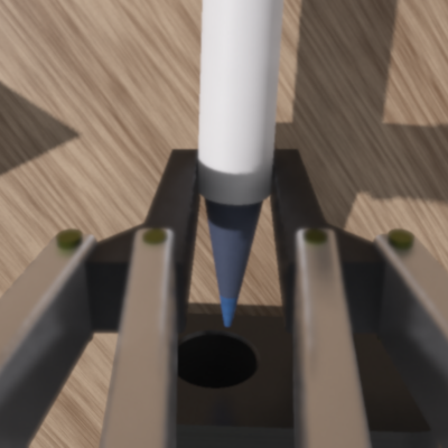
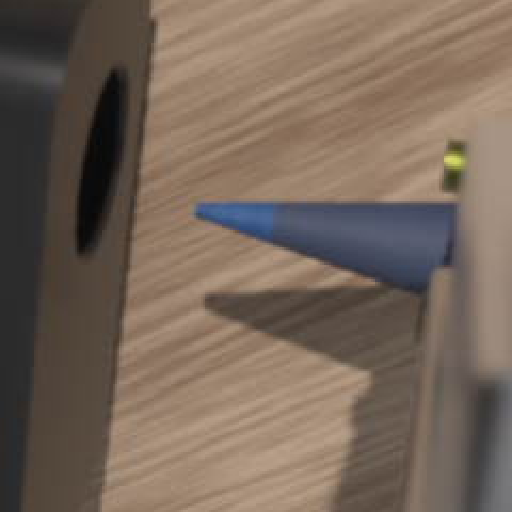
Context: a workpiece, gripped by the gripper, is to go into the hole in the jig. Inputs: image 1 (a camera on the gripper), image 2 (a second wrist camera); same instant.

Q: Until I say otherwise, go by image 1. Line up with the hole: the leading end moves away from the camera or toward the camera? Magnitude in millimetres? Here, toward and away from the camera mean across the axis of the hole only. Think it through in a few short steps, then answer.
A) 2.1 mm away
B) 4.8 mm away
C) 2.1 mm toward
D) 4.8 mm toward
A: Image 1: leading end at (227, 324), hole at (214, 357)
Image 2: leading end at (195, 209), hole at (103, 162)
Let g be the gap along the axis, d the offset away from image 1's camera, and s the offset to the right in image 1
s ≈ 3.3 mm
In image 1 it looks 8.3 mm out along the axis: 0.8 g + 0.6 d - 0.01 s = 8.3
In image 2 it looks 11.6 mm out along the axis: 0.98 g + 0.17 d + 0.07 s = 11.6
Solving: g = 12.0 mm, d = -2.1 mm
=> A
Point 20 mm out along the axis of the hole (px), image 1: (216, 293)
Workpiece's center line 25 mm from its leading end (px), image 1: (231, 240)
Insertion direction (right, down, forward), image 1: [-0.04, 0.95, 0.31]
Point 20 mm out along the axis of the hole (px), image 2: (266, 190)
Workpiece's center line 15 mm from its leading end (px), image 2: (316, 230)
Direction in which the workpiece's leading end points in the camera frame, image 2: [-0.97, -0.17, -0.15]
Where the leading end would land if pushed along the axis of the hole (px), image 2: (97, 192)
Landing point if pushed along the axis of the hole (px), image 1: (226, 362)
